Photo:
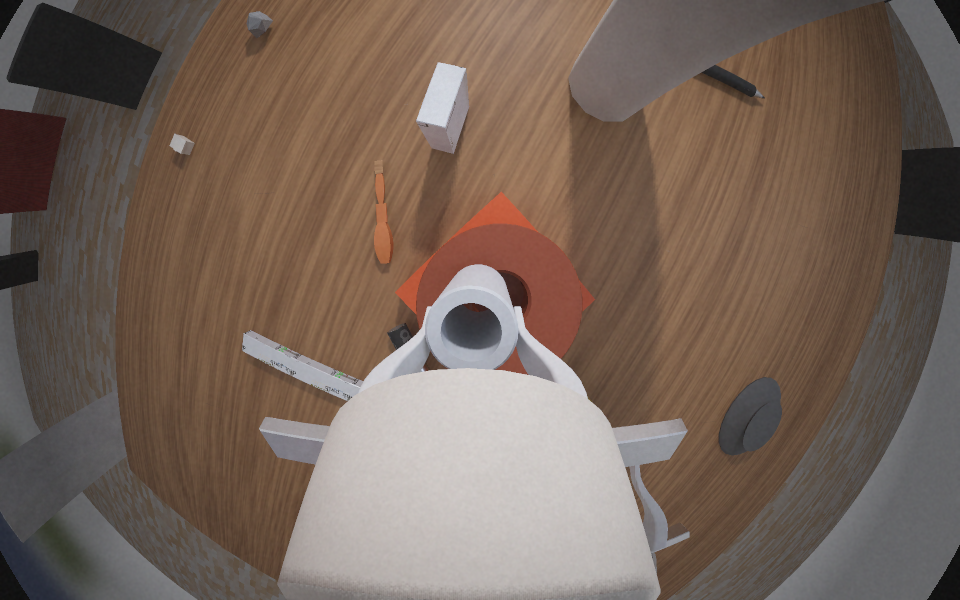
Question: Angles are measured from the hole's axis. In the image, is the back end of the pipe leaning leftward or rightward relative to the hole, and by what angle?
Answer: Leftward, 2°
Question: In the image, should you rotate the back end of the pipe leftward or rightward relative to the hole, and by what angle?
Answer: Rightward, 2°
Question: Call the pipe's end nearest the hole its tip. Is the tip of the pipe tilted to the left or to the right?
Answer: The tip is tilted to the right.
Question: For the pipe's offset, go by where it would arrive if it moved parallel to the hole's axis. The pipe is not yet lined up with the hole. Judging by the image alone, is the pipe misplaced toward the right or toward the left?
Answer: Toward the left
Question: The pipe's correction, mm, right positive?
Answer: 14 mm
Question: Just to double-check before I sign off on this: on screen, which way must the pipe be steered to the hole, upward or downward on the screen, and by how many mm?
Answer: Downward, 6 mm
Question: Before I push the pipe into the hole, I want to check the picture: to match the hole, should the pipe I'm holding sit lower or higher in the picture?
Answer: lower
